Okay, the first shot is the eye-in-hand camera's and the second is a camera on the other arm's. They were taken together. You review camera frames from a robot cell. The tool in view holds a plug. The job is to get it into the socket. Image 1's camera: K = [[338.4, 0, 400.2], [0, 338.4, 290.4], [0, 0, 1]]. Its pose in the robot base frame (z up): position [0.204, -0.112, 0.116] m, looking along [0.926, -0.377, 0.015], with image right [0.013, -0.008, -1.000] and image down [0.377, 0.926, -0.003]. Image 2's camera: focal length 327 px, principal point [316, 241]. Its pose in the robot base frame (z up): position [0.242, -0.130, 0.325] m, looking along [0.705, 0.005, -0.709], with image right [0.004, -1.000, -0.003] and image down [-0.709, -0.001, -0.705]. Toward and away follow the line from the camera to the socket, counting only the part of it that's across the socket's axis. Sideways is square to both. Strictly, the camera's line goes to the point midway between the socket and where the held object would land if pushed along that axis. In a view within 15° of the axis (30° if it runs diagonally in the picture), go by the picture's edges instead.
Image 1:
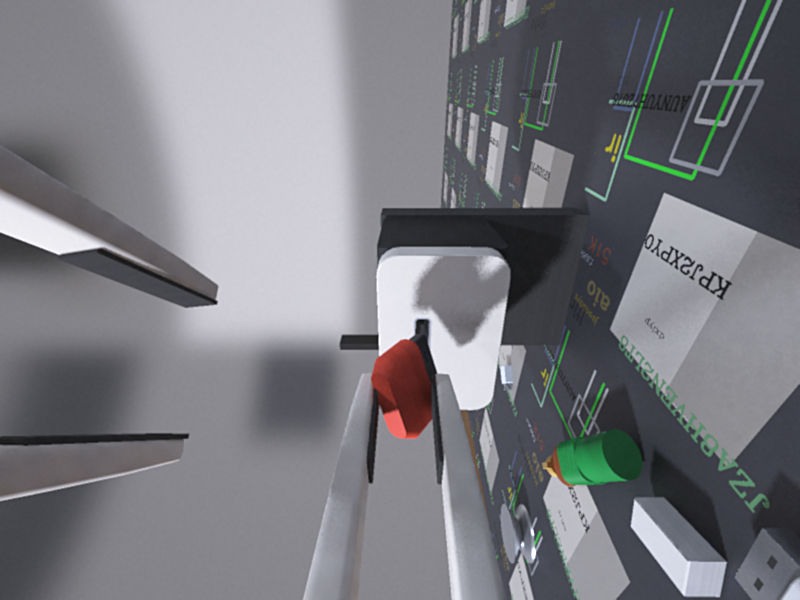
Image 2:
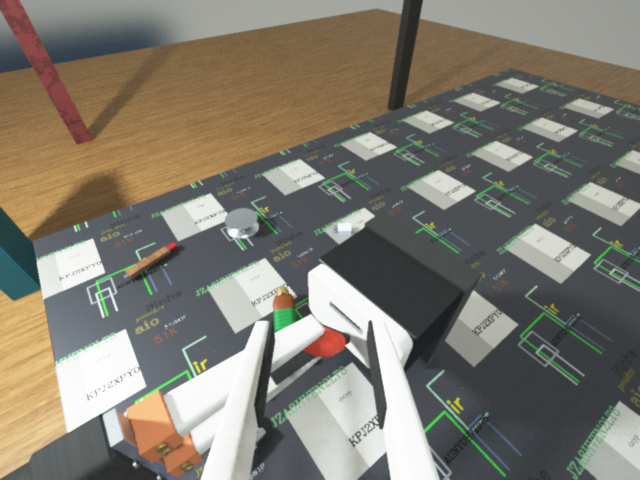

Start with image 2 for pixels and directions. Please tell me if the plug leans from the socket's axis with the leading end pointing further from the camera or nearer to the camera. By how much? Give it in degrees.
33° further
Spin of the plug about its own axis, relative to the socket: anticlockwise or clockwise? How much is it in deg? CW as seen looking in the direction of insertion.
22° anticlockwise
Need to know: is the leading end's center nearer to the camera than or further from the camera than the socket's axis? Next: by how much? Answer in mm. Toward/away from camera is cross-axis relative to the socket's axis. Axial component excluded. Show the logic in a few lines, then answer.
Image 2: leading end at [330, 331], socket at [345, 317]
Image 1: leading end at [429, 366], socket at [421, 347]
Let g be the gap along the axis, d the offset away from image 2's camera, and s the offset downward in image 2
s ≈ 1.2 mm
In image 2 it looks 15.0 mm out along the axis: 0.91 g + 0.42 d = 15.0
In image 1 it looks 3.1 mm across the axis (right is positive): 0.9 d + 0.44 s = 3.1
Solving: g = 15.2 mm, d = 2.9 mm
Answer: 2.9 mm further
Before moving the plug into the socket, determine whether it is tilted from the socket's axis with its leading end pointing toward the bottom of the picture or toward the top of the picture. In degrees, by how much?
11° down
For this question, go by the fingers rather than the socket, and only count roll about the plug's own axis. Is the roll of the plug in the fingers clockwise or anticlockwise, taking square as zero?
Anticlockwise
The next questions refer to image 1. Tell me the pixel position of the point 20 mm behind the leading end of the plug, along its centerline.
[406, 389]
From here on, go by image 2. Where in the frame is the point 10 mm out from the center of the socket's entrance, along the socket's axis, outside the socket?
[335, 325]
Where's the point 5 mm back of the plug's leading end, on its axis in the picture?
[327, 333]
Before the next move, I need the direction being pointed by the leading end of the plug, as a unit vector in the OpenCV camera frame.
[0.60, 0.00, 0.80]
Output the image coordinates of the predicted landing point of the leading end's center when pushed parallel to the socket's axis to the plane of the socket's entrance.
[345, 319]
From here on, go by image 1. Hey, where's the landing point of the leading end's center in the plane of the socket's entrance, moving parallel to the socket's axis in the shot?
[427, 347]
